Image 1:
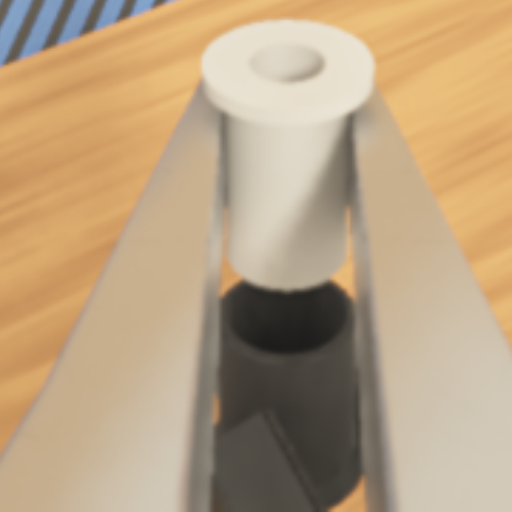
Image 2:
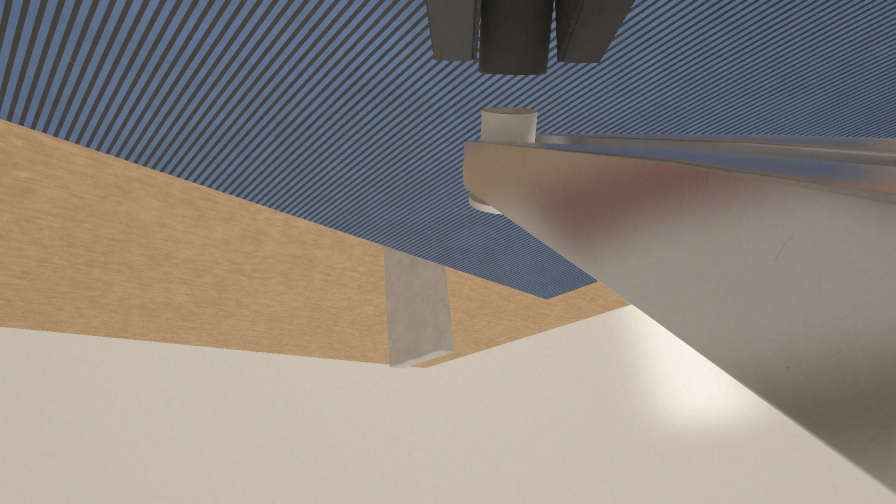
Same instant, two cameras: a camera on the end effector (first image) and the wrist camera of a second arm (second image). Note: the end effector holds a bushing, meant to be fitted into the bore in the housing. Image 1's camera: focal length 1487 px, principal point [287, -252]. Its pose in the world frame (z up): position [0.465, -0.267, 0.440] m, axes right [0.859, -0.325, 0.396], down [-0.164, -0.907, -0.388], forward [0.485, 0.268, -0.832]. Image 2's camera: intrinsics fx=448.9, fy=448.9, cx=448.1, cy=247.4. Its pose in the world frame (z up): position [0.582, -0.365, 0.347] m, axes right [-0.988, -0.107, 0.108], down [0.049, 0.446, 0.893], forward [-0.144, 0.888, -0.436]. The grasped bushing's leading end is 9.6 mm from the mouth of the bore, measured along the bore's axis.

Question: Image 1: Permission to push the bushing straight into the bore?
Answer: Yes. It's lined up and straight, so guide it straight in.

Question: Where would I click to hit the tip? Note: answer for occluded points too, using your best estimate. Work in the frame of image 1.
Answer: [287, 248]

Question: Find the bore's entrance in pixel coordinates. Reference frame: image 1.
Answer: [286, 311]

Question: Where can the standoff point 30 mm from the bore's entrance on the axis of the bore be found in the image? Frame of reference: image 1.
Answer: [286, 108]

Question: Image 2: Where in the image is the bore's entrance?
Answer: [512, 73]

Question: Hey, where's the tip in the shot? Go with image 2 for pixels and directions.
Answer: [509, 110]

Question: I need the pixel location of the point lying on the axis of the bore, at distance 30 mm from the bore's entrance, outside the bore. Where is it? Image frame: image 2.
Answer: [504, 182]

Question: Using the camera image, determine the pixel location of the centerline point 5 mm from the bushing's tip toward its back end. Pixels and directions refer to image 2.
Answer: [508, 129]

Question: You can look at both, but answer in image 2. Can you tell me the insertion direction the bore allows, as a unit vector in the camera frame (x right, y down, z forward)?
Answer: [0.01, -0.91, -0.41]

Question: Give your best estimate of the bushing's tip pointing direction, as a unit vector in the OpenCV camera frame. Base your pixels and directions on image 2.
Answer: [0.02, -0.91, -0.41]

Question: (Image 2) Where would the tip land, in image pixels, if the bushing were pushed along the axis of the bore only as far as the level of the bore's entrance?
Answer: [512, 73]

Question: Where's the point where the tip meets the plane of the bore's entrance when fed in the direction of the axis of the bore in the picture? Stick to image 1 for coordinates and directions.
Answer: [287, 311]
